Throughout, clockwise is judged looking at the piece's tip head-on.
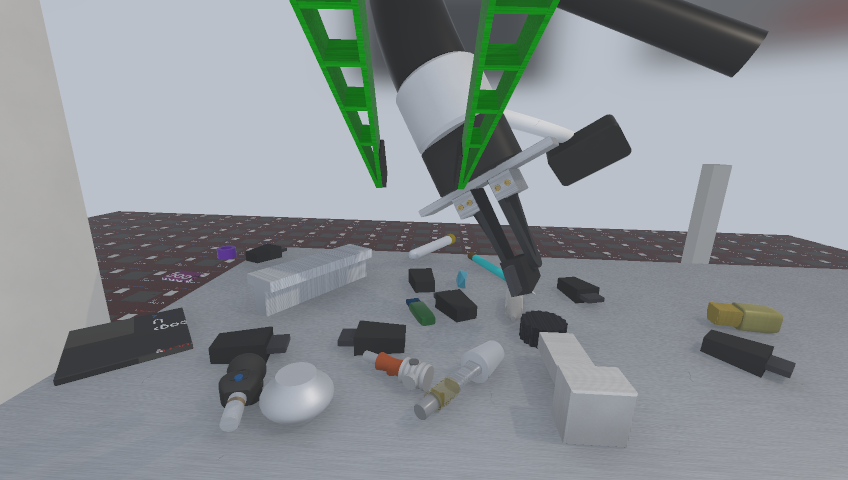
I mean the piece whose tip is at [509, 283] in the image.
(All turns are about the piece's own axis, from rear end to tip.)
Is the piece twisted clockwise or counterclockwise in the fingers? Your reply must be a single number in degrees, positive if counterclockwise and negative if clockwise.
-7
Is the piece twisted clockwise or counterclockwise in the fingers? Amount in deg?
7 degrees clockwise
